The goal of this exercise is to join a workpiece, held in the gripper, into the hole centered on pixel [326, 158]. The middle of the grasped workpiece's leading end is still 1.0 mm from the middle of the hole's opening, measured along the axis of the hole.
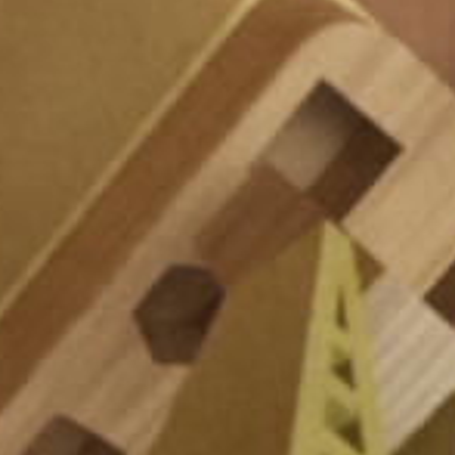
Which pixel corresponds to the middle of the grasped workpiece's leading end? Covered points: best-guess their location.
(265, 233)

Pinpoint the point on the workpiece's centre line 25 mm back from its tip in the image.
(306, 279)

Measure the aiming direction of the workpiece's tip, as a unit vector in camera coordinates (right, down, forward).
[-0.28, -0.35, 0.89]

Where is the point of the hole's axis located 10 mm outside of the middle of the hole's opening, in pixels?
(343, 177)

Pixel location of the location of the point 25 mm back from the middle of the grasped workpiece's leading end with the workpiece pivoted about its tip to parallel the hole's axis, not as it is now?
(305, 292)

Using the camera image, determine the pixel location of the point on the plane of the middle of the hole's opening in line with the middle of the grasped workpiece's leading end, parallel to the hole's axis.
(264, 231)

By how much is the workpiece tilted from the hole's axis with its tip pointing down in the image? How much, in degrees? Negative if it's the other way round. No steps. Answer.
+5

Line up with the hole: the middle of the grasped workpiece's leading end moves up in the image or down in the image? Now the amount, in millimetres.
11.2 mm up

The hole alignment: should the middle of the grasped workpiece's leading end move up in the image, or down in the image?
Up

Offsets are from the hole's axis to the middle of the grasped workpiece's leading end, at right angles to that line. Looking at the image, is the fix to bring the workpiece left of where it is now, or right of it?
The fix is to bring it right.

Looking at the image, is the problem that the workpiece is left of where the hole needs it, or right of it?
It's left of it.

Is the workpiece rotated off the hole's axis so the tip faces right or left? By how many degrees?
0°

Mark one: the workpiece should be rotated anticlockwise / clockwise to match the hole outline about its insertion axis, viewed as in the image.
anticlockwise

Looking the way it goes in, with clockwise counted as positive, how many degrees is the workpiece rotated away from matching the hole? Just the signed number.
+4
